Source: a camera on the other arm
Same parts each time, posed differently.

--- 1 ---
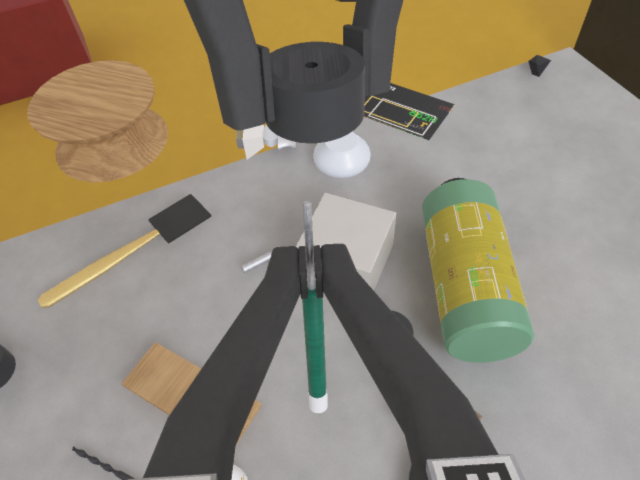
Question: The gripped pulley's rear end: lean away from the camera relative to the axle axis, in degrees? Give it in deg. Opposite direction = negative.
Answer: -10
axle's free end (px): [306, 202]

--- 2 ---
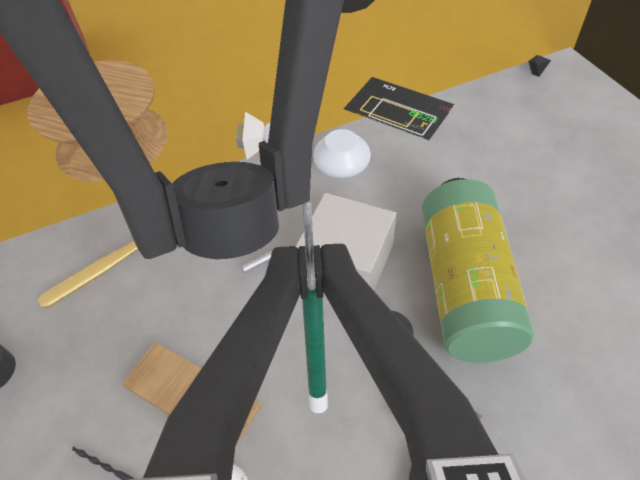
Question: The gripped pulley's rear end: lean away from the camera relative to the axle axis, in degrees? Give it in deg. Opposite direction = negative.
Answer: +2
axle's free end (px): [306, 202]

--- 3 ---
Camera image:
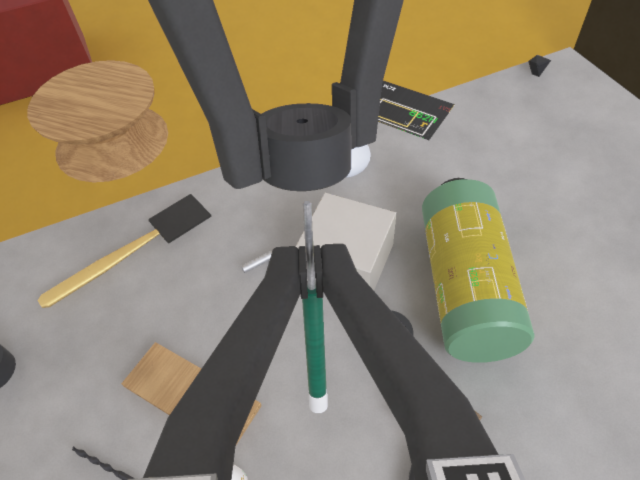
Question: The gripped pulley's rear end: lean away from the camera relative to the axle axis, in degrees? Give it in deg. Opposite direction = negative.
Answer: 0
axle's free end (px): [306, 202]

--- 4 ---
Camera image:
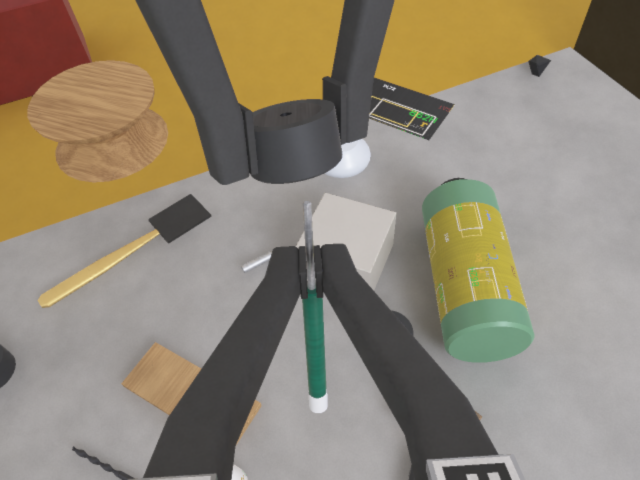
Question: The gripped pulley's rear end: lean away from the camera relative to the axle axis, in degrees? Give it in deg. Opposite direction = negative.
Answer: +6
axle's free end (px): [306, 202]

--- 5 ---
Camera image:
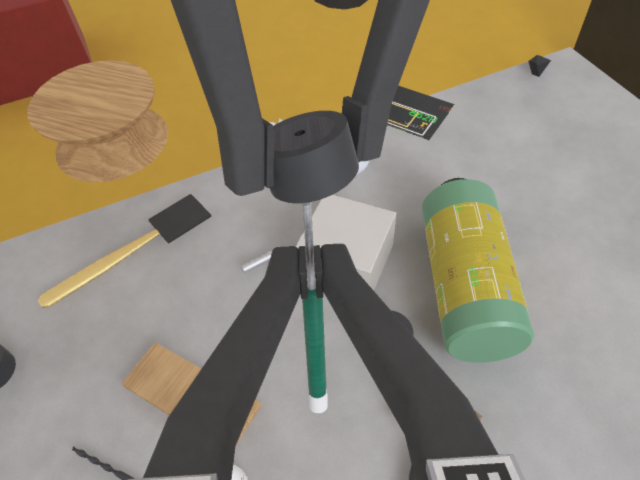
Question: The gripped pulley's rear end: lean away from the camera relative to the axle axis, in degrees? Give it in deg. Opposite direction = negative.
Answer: 0
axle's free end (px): [306, 202]
